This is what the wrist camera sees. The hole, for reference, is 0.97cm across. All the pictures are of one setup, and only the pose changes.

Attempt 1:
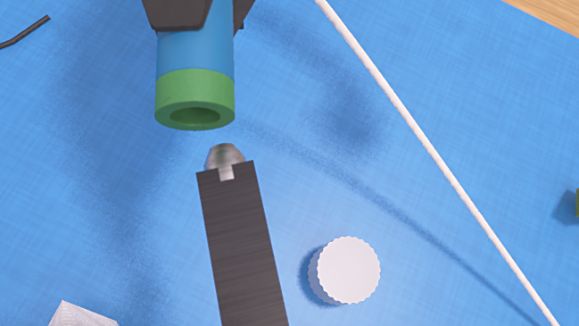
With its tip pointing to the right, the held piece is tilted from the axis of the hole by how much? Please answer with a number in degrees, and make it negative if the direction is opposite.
-9.4
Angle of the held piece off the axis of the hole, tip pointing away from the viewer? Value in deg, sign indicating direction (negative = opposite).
2.8
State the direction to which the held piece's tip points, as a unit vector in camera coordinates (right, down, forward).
[-0.25, -0.89, 0.40]

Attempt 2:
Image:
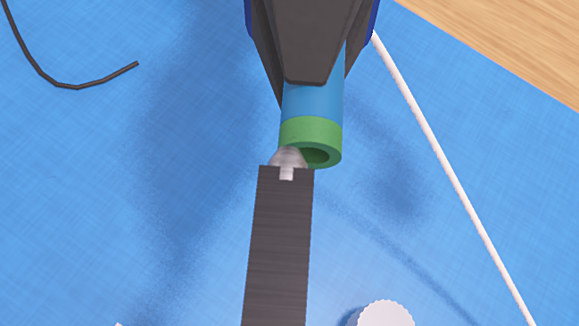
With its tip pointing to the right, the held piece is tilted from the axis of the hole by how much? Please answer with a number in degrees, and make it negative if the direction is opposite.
0.0
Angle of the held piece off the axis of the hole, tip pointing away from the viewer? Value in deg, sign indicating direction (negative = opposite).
0.0
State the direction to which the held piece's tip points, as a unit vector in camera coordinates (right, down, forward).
[0.05, -0.86, 0.51]

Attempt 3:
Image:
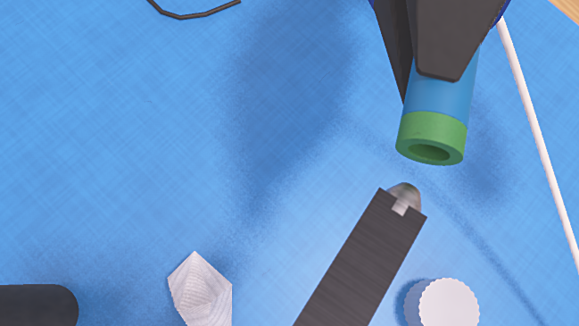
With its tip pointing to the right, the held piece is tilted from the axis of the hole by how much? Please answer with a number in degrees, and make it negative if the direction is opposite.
16.7
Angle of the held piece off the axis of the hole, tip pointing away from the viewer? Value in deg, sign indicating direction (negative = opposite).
13.9
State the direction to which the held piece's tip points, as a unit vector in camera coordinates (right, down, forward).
[0.53, -0.67, 0.52]

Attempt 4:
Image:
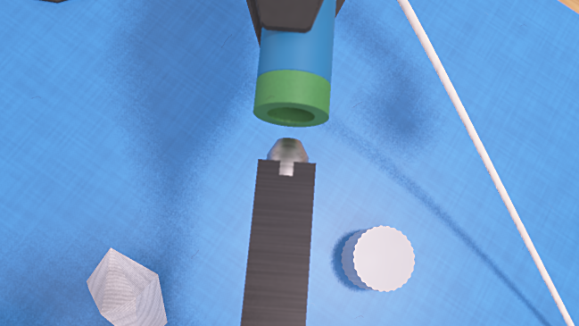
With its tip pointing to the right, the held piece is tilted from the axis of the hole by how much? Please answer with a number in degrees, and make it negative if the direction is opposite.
0.0
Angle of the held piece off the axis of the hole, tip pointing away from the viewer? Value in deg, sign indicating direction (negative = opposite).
3.5
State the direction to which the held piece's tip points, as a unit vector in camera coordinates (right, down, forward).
[0.06, -0.92, 0.40]

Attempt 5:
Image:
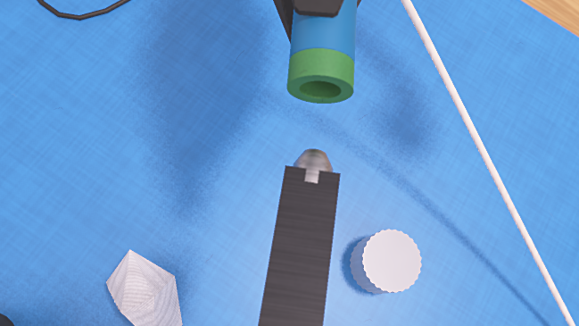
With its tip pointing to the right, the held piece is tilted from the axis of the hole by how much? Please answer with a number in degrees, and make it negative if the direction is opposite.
4.0
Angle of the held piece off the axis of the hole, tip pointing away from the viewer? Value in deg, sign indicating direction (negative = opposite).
7.4
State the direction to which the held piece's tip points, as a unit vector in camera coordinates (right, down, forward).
[0.13, -0.85, 0.51]

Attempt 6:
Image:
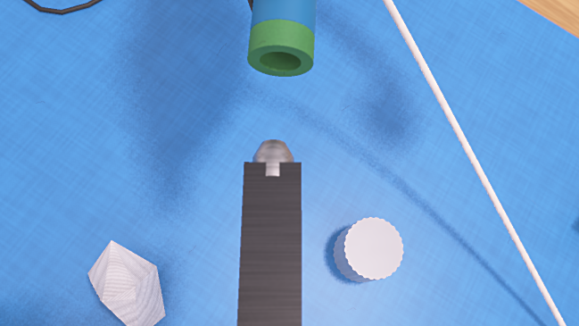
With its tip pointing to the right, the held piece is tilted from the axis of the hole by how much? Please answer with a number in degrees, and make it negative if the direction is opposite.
-3.3
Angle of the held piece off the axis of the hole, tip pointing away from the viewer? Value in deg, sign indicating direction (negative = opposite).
1.9
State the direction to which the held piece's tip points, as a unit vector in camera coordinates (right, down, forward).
[-0.02, -0.90, 0.43]

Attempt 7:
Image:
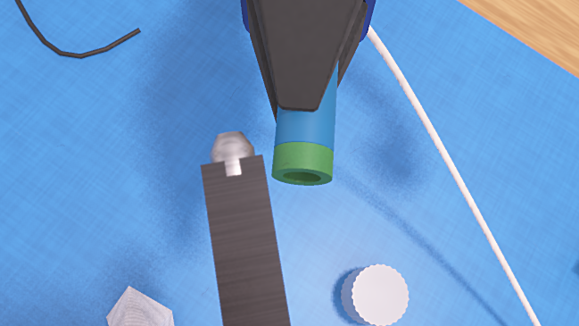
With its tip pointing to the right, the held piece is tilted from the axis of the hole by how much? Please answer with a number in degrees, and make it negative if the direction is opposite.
-15.0
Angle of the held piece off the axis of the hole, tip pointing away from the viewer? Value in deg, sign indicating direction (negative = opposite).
-9.9
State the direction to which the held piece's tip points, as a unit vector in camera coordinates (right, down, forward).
[-0.18, -0.96, 0.21]

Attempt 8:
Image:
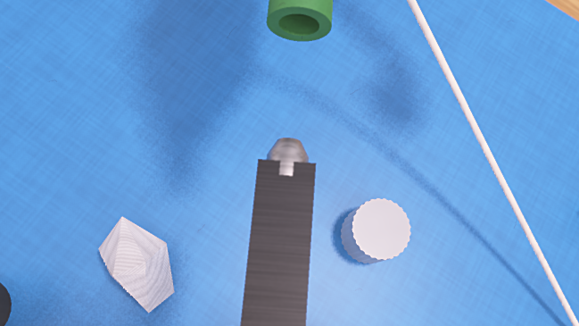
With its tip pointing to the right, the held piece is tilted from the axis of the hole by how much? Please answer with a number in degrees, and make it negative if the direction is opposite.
0.0
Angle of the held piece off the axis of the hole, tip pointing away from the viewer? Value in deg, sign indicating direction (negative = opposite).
0.0
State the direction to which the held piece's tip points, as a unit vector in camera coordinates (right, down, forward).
[0.06, -0.92, 0.40]
